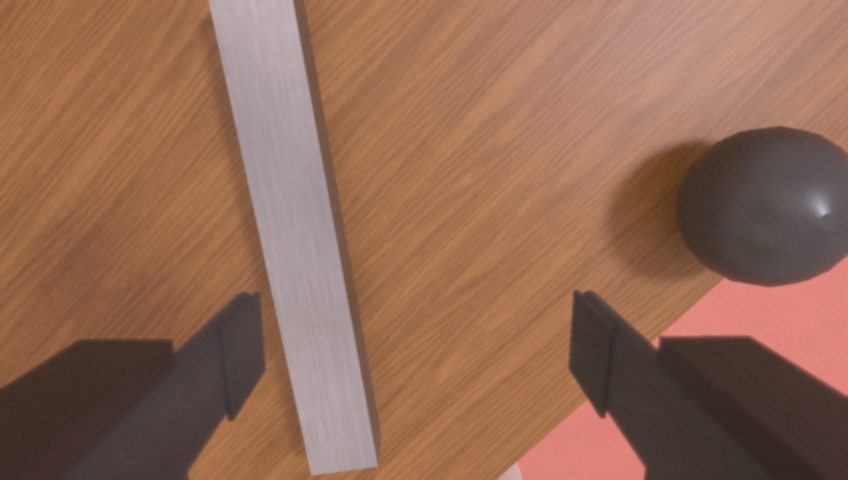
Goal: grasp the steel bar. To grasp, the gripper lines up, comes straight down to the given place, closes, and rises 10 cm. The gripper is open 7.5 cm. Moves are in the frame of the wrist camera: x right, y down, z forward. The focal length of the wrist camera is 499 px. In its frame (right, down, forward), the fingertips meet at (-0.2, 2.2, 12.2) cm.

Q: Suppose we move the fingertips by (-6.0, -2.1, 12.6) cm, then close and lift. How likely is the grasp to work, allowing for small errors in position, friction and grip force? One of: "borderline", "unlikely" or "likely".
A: borderline

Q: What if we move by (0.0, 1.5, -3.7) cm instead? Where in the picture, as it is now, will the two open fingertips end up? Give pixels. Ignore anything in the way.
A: (193, 458) and (633, 454)

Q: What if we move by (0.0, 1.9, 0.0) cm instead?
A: (263, 409) and (570, 406)

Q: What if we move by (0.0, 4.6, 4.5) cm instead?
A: (306, 445) and (531, 443)

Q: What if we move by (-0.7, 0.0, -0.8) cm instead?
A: (221, 337) and (550, 335)
